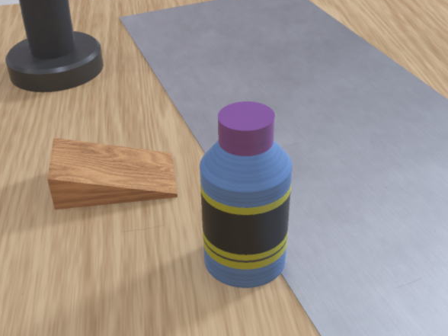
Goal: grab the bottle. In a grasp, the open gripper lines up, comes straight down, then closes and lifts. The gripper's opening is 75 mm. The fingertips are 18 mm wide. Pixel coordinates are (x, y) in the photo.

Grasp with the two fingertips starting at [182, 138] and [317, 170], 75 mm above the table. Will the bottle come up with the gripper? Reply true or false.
true
